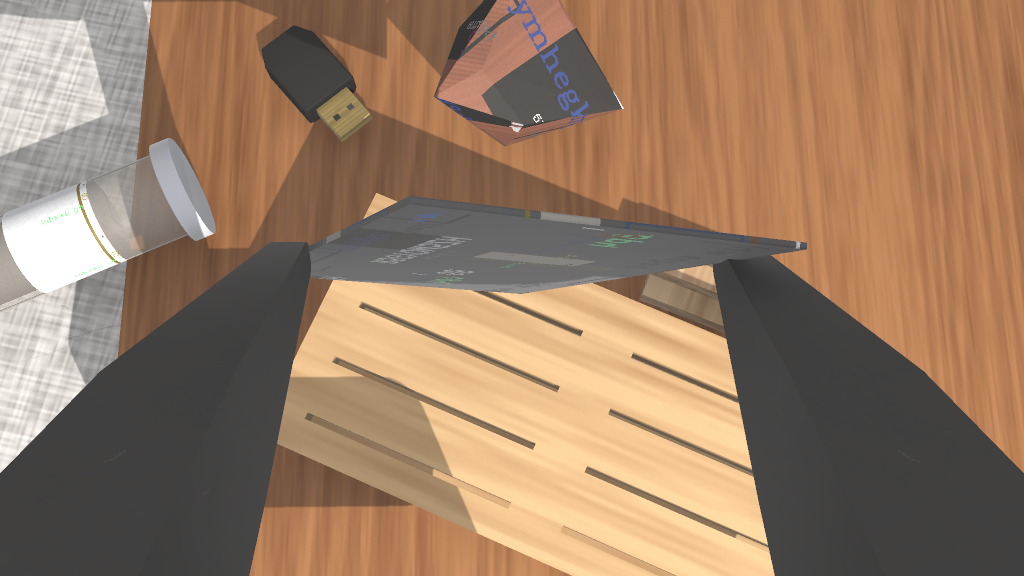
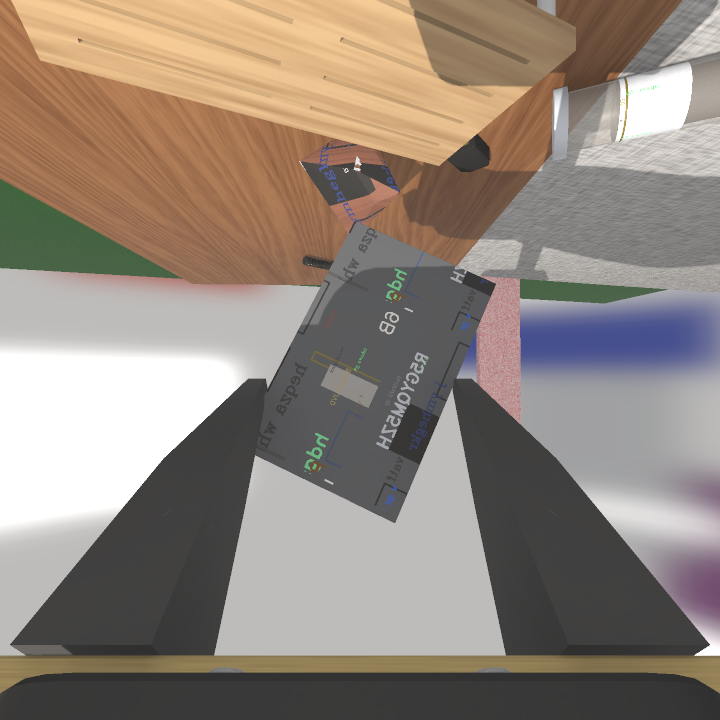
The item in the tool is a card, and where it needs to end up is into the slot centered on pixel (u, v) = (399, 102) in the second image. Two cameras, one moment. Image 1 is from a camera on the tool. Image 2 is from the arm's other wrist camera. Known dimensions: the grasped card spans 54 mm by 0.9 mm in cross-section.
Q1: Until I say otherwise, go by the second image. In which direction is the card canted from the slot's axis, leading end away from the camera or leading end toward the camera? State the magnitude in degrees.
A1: Away, 13°
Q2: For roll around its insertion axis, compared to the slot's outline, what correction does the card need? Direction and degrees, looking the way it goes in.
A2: Clockwise 23°
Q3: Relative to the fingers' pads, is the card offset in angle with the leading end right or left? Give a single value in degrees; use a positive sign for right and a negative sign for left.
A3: +25
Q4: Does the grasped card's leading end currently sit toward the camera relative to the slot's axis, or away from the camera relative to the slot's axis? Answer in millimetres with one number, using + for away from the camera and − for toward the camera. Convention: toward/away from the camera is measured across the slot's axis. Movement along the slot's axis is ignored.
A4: +4.6
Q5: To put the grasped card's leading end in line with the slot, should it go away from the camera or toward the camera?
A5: Toward
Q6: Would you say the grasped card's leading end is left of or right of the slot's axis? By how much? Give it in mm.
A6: Right, 9.1 mm
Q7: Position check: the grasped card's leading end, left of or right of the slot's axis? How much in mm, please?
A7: Right, 9.1 mm
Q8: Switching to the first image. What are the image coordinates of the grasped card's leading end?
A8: (398, 282)
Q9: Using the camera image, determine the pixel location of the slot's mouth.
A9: (458, 346)
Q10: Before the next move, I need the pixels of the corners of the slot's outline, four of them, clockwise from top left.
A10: (363, 302), (557, 385), (554, 391), (360, 308)
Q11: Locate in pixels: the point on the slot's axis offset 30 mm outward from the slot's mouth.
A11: (452, 321)
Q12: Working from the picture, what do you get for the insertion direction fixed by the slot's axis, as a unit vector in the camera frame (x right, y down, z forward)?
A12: [-0.01, 0.24, 0.97]
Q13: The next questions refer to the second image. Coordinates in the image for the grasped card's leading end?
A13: (424, 252)
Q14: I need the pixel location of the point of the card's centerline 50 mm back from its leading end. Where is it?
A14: (364, 380)
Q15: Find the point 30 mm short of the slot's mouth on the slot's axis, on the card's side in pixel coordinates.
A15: (398, 186)
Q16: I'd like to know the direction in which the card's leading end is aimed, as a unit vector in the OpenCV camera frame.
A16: [0.42, -0.89, 0.19]
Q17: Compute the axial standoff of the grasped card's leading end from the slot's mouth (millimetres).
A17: 51.6 mm
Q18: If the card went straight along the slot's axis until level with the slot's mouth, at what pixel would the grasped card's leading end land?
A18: (425, 109)
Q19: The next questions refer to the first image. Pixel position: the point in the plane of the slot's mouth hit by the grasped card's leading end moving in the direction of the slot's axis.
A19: (420, 332)
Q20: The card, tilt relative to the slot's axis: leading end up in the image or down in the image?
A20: Up
